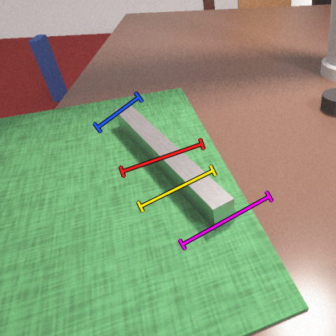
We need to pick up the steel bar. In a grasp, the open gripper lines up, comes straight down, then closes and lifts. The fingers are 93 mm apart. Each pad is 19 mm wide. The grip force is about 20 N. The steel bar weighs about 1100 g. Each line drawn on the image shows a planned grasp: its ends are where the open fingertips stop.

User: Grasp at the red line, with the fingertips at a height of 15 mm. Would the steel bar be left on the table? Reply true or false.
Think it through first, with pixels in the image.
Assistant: Open fingertips: (122, 171) and (201, 144)
Way in: clear.
The fingers overlap it by 13 mm from their tips.
Width at the pads: 23 mm
Once gripped, the pads press on it head-on.
Weight: about 1100 g
Center of mass: (164, 155), 3 mm horizontally from the middle of where it's gripped
The pads can hold that.
Answer: false
